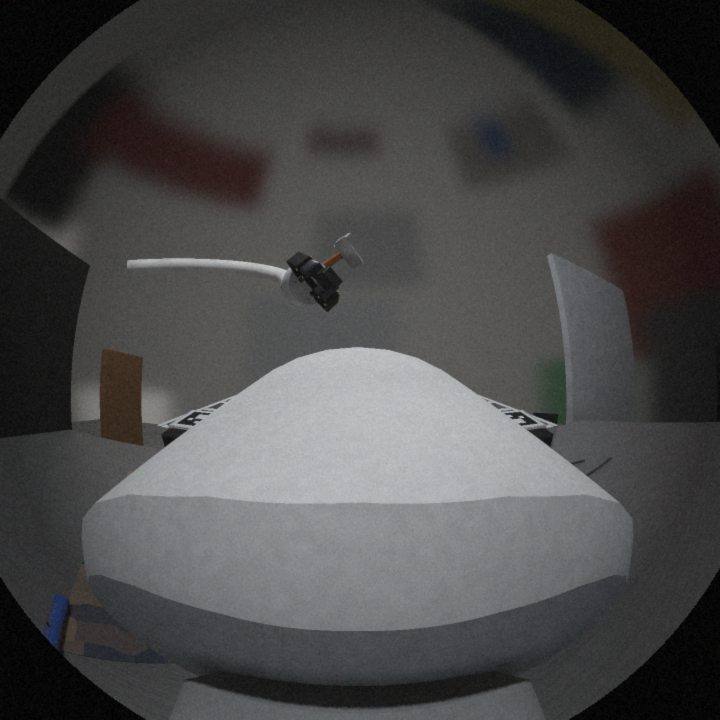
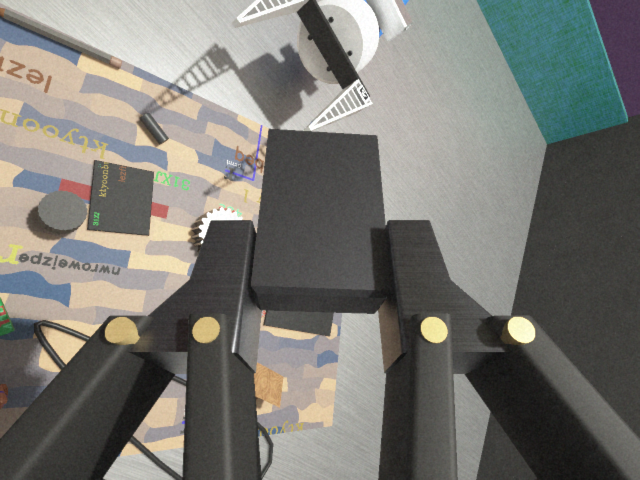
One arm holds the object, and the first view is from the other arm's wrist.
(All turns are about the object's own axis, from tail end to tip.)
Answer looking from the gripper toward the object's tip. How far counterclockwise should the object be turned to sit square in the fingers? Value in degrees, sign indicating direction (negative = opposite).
4
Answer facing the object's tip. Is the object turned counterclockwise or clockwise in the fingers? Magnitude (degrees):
Counterclockwise, 4°
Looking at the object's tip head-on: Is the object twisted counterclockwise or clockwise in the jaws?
Counterclockwise
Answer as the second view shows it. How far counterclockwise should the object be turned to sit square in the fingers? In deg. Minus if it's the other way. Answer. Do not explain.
4
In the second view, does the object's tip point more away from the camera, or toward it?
Away
